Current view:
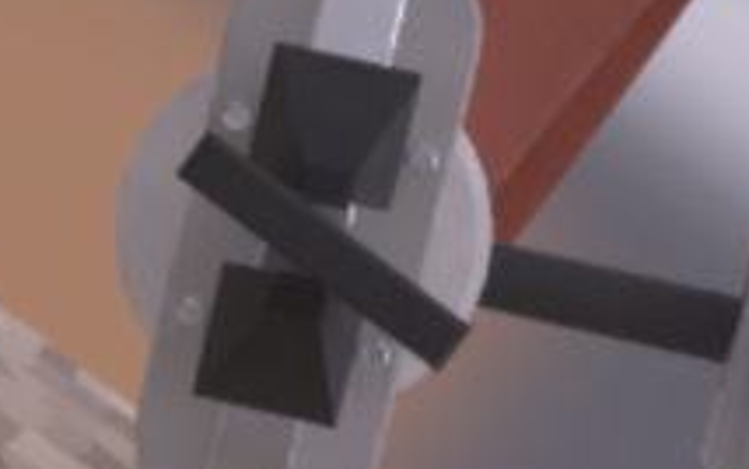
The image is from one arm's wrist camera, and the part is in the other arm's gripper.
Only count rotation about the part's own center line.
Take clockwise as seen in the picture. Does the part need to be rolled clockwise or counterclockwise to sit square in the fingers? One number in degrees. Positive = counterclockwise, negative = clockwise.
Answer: 24
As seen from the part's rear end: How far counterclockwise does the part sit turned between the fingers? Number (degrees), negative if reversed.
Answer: 24
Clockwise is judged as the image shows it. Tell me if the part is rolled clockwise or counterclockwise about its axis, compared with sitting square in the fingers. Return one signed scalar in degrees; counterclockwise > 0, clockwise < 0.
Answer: -24
